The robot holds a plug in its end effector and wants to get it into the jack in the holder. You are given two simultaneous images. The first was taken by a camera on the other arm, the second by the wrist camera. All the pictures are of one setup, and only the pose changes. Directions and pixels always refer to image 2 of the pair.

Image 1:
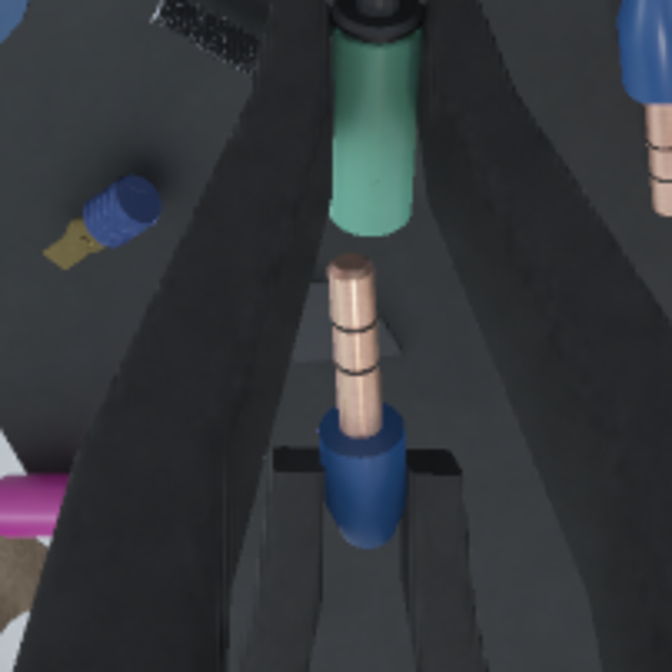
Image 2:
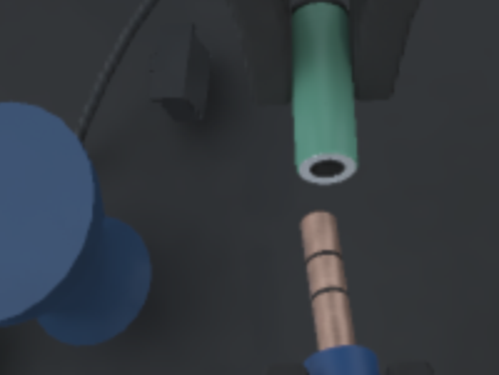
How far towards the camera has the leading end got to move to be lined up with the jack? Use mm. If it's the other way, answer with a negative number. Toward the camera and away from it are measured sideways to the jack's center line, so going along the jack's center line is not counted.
0

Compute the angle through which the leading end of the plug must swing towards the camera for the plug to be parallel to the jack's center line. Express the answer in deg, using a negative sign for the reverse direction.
8

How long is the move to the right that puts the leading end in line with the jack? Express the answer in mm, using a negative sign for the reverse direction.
2

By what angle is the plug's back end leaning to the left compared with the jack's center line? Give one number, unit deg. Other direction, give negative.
-5

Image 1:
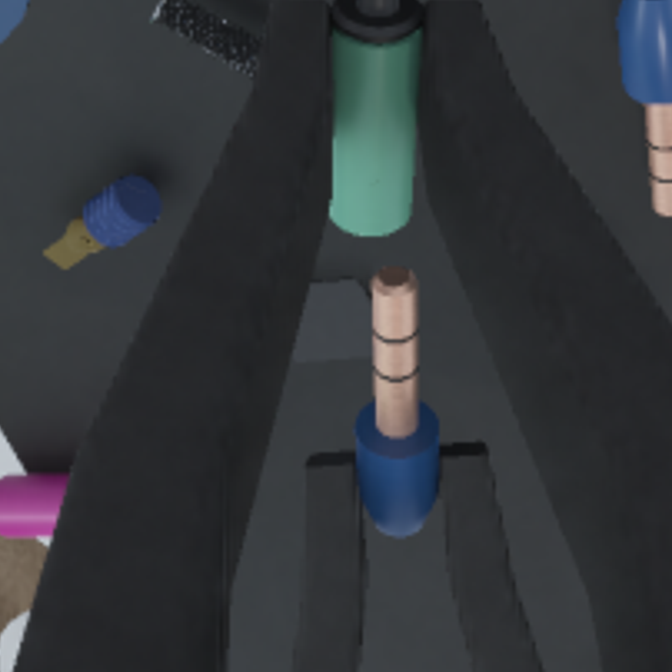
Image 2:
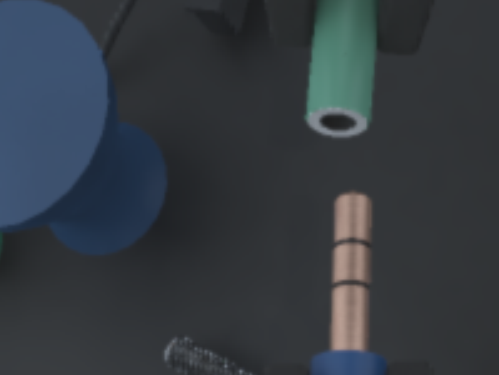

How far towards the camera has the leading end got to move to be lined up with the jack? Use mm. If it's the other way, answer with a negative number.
1

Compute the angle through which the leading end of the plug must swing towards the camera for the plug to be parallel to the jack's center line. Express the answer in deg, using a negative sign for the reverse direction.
3

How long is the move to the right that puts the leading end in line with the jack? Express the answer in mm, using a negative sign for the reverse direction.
-4

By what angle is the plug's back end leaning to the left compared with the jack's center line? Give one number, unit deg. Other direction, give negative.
-3

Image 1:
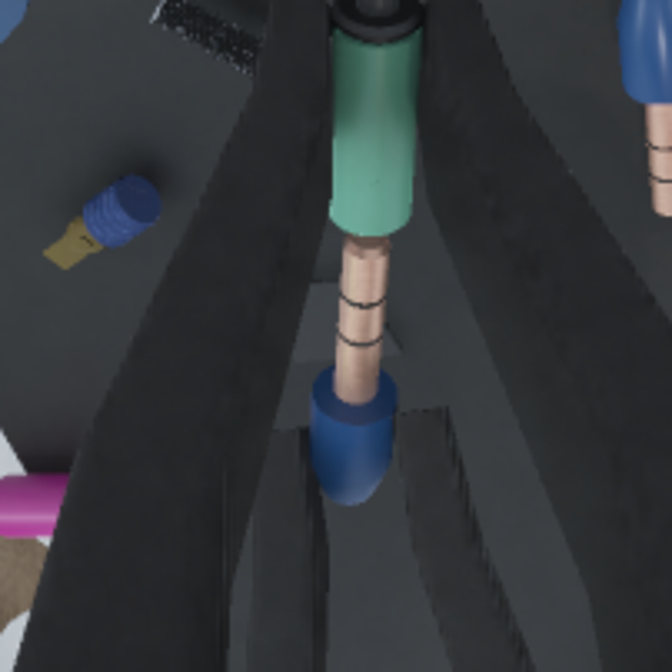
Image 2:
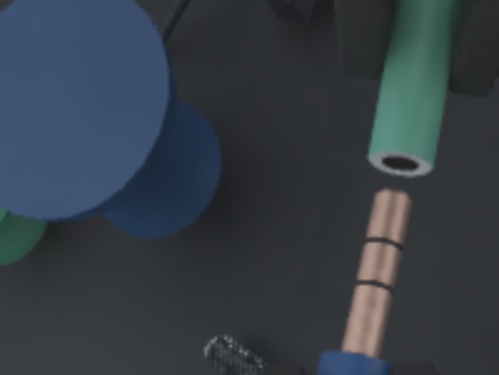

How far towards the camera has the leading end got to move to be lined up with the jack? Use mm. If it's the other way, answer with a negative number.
0

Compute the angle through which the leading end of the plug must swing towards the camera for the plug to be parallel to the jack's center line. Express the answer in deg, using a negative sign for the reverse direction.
2

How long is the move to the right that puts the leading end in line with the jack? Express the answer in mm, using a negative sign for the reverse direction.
0

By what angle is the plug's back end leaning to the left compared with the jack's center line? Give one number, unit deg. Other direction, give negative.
2

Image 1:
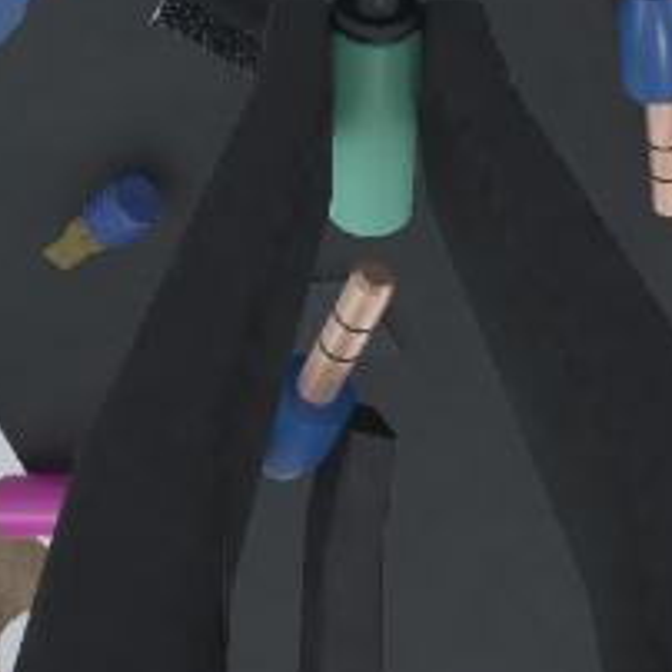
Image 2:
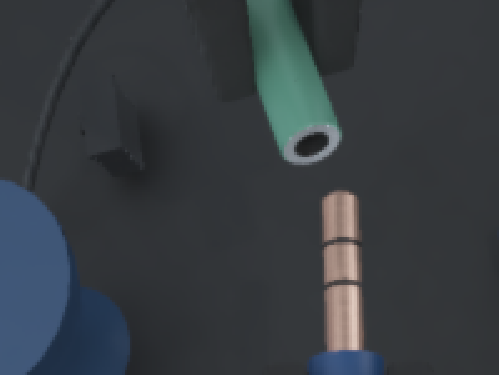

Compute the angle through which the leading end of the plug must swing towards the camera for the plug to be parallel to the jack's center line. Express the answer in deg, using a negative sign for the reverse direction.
-5

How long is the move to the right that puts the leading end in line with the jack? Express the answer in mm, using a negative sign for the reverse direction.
-1

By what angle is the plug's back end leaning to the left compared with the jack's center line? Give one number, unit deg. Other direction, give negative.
17

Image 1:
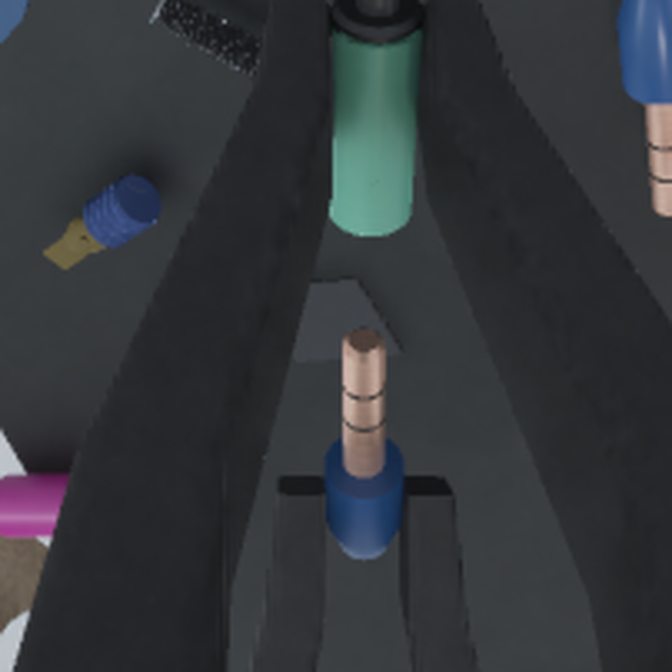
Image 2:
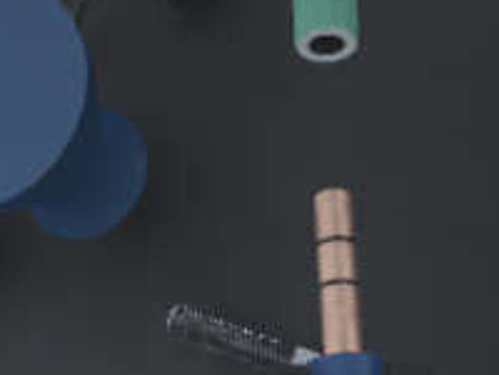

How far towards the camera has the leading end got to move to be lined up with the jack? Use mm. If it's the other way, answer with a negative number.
2

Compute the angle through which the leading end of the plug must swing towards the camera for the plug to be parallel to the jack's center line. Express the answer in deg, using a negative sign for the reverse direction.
-3

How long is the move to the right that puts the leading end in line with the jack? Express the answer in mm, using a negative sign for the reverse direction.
0

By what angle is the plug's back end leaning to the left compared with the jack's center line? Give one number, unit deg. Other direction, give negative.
-2
